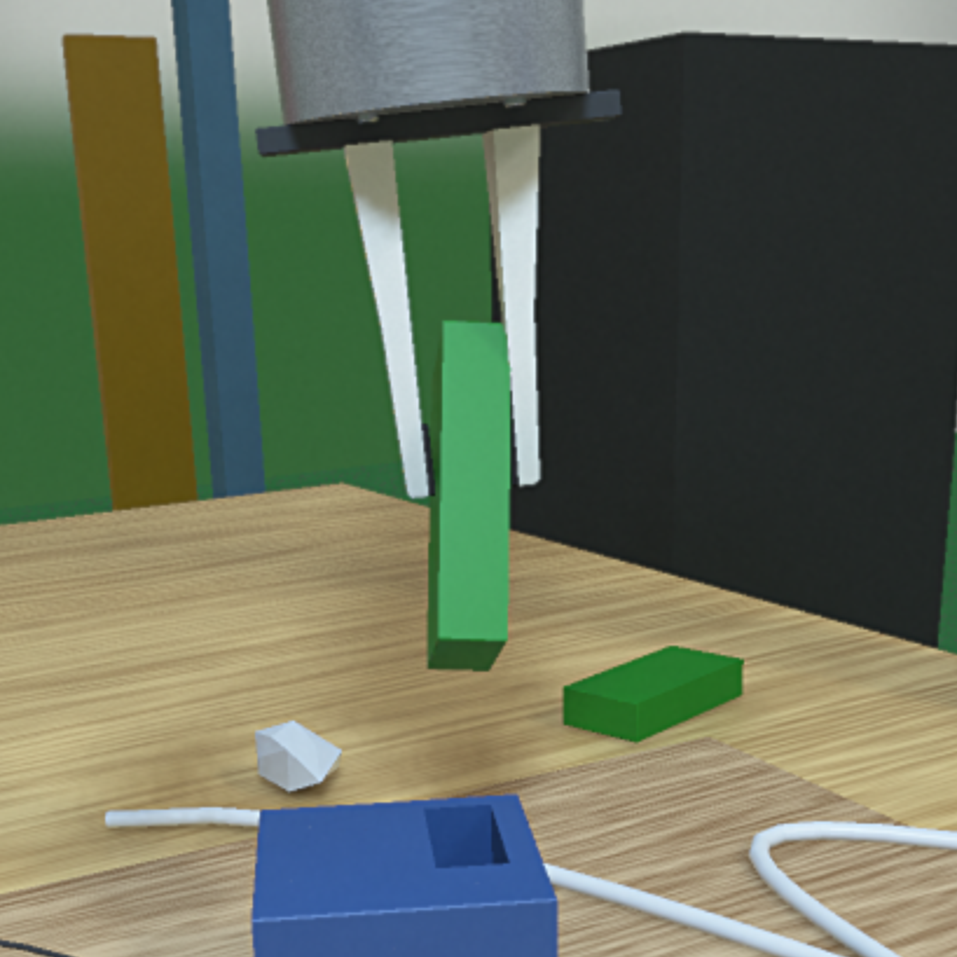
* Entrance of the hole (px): (464, 834)
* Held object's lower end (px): (465, 656)
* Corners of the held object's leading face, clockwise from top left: (438, 639), (507, 641), (489, 671), (426, 669)
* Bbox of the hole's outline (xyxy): [423, 804, 509, 868]
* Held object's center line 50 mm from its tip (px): (467, 469)
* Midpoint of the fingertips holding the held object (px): (473, 489)
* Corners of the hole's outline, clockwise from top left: (423, 808), (490, 804), (509, 863), (435, 868)
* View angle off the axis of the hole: 67°
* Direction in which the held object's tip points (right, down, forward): [-0.01, 0.99, -0.14]
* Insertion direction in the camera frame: [0.03, 0.94, 0.34]
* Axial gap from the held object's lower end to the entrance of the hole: 47.0 mm
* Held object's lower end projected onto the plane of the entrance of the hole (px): (470, 825)
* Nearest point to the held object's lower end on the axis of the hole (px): (459, 663)
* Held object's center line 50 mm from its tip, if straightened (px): (459, 460)
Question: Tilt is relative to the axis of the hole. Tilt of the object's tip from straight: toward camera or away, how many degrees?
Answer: Toward, 28°
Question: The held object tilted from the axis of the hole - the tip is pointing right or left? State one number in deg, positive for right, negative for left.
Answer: -2
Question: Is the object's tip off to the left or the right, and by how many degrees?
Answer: The left, 2°
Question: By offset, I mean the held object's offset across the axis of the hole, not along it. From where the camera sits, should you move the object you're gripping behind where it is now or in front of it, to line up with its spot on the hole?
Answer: In front
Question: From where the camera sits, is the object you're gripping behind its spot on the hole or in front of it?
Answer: Behind
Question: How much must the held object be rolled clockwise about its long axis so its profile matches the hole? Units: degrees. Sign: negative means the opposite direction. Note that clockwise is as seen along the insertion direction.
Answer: 0
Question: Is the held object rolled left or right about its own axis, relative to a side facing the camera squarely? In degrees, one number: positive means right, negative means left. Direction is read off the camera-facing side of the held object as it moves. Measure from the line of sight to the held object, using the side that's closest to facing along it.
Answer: 6
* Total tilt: 28°
